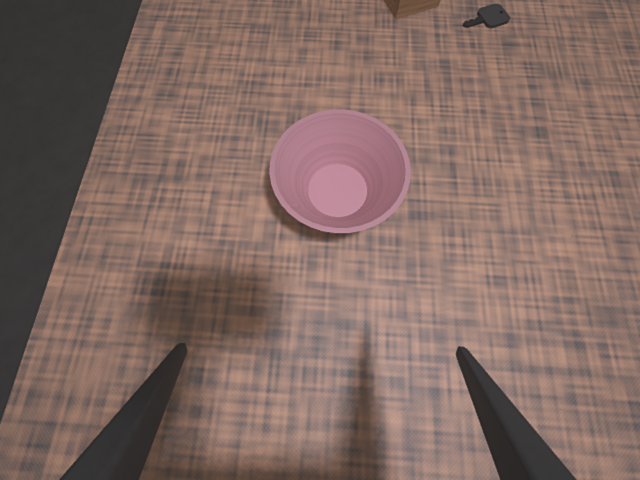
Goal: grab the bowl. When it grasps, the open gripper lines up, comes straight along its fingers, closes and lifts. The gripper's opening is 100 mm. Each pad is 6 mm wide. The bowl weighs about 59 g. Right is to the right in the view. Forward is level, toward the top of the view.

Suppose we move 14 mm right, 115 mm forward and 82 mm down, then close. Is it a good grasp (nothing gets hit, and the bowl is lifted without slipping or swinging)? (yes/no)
yes

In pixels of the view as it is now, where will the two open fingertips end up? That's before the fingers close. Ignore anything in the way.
(271, 180) and (409, 181)

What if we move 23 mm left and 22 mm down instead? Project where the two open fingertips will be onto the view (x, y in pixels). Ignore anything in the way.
(154, 347) and (384, 350)

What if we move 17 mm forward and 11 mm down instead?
(202, 303) and (440, 306)

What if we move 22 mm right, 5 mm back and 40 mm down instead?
(263, 357) and (471, 360)

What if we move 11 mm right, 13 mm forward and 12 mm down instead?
(228, 314) and (467, 316)

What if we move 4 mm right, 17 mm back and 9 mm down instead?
(200, 393) and (462, 396)

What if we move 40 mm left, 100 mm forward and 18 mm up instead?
(106, 94) and (345, 96)

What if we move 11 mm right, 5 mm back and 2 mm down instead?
(216, 361) and (486, 364)
